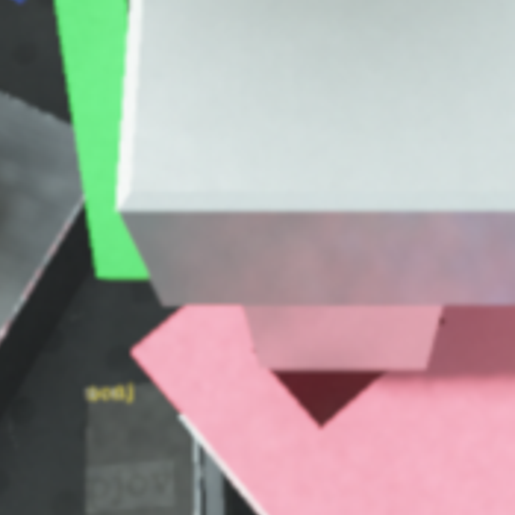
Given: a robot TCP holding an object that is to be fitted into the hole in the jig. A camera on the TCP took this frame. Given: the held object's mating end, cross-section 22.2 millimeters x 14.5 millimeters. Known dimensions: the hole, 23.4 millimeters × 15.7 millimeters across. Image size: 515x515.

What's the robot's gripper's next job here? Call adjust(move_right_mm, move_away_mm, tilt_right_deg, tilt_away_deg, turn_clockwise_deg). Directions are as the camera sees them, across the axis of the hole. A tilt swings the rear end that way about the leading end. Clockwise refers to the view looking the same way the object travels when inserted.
adjust(-0.2, 0.2, -6, 1, -40)
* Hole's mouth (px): (347, 335)
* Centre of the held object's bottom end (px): (342, 317)
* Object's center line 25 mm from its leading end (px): (342, 249)
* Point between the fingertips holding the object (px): (342, 231)
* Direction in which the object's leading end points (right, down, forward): [-0.01, 0.31, 0.95]
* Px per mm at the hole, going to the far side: 6.7
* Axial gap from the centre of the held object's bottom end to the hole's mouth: 9.1 mm
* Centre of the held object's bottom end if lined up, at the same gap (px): (340, 316)
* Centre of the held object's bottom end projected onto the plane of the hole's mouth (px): (349, 336)
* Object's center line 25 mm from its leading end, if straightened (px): (318, 252)
